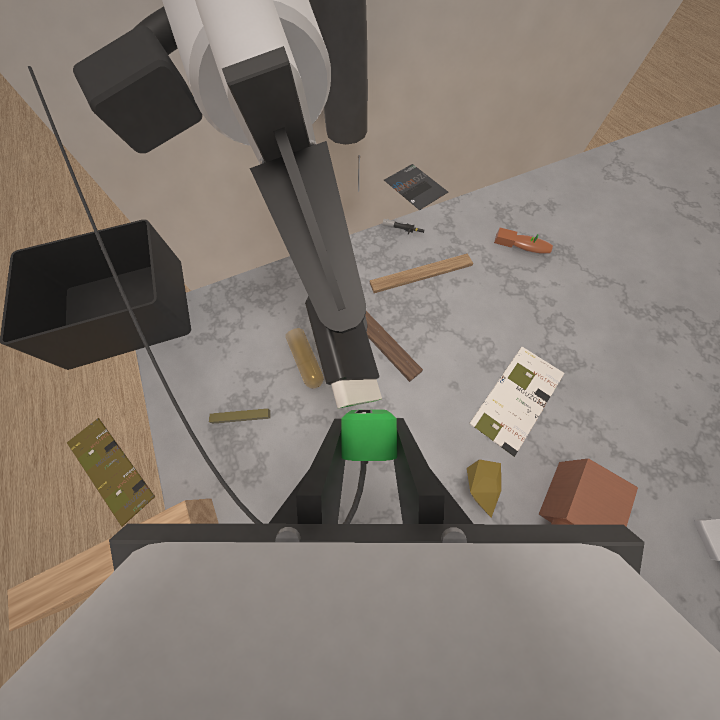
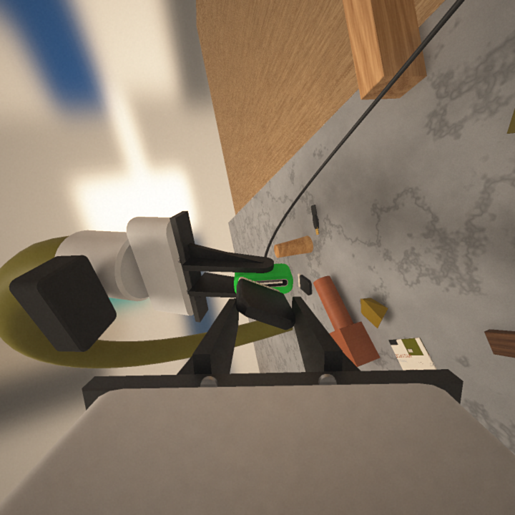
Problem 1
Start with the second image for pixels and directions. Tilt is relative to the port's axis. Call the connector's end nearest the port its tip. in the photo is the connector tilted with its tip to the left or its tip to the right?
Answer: left
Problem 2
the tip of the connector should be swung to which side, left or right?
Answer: right
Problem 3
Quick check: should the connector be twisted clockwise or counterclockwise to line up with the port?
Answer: counterclockwise
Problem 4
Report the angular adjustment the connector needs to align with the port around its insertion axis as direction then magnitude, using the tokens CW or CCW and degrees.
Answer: CCW 26.7
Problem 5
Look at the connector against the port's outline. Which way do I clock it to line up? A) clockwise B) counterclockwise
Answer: B
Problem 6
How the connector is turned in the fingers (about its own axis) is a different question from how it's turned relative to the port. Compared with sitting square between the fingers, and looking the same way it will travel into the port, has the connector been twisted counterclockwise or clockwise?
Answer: clockwise
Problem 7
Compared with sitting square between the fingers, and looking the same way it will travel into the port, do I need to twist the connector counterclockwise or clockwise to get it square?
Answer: counterclockwise
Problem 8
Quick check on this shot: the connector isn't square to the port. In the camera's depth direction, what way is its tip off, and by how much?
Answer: Away from the camera, 15.2°
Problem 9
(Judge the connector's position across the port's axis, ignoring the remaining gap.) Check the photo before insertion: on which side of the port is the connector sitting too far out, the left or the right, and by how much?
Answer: The left, 5.3 mm
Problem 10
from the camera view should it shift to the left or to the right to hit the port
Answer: to the right
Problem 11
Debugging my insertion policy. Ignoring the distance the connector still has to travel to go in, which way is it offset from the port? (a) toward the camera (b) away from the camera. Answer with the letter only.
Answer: a
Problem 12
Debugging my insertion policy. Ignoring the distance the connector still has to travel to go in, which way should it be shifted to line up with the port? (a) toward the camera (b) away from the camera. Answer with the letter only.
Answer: b
